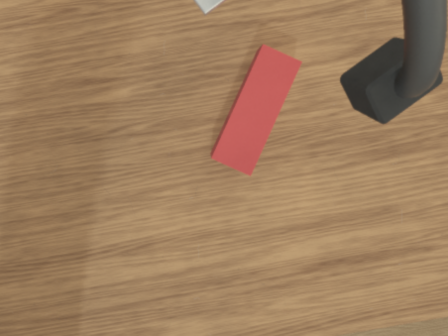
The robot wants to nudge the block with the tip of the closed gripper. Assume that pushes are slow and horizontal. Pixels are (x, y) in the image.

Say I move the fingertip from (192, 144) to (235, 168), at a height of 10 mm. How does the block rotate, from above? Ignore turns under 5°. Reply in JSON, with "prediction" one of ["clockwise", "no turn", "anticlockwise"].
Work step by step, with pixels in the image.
In the image, it goes mostly right.
The center of mass is at (254, 109).
The push's line passes below the center of mass.
Pushing right, below the center of mass, turns it counterclockwise.
Answer: {"prediction": "anticlockwise"}
